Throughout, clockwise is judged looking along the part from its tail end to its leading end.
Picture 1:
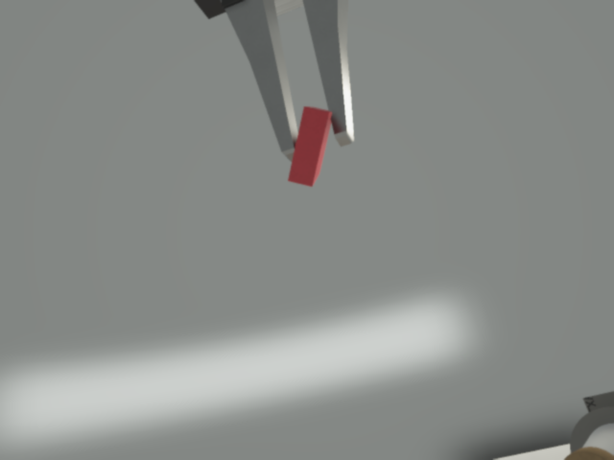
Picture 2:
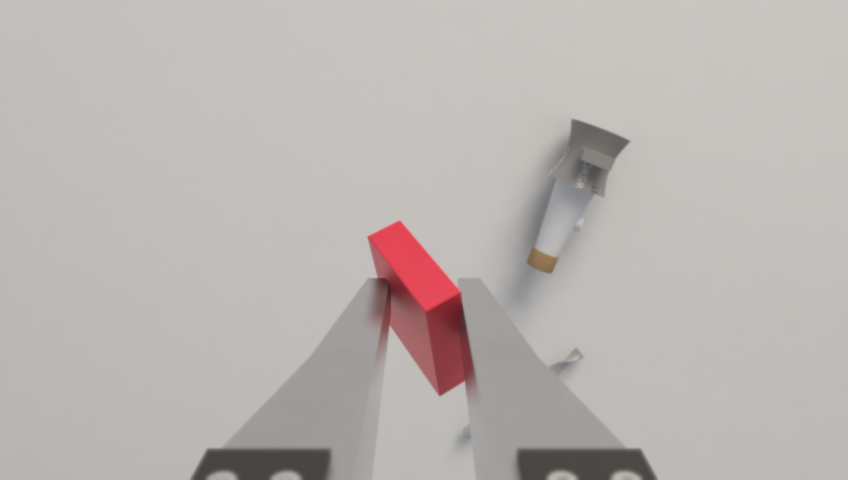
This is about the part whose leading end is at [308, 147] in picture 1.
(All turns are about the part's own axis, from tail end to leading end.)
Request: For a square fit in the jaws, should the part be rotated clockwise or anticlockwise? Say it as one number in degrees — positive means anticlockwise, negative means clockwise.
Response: -31
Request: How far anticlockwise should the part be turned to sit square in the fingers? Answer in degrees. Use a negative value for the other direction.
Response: -31
